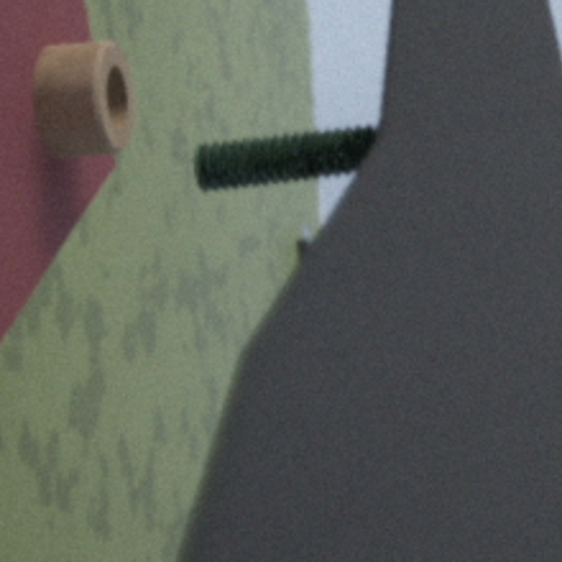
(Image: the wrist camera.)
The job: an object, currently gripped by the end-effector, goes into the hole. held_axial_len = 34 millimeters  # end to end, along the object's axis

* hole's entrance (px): (117, 97)
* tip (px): (200, 168)
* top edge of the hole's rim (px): (115, 65)
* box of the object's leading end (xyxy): [192, 143, 207, 193]
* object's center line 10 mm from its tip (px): (301, 156)
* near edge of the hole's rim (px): (106, 96)
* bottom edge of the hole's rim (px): (119, 128)
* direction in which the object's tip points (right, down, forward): [-0.99, 0.12, 0.04]
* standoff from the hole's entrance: 4.8 mm
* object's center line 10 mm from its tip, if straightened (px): (302, 161)
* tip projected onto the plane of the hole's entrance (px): (152, 171)

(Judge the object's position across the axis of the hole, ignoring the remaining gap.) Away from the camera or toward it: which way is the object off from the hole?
away

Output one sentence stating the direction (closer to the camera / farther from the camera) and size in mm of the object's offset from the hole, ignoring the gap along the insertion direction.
The object is 9.1 mm farther from the camera.

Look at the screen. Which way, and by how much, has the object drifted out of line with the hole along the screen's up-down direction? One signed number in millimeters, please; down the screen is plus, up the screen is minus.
+7.1 mm

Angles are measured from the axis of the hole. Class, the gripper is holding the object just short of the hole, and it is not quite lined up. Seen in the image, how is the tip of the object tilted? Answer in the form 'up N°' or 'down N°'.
down 3.0°

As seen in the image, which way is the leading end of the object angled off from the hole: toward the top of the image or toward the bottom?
bottom

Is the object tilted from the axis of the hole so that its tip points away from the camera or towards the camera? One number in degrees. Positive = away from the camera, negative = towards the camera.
0.6
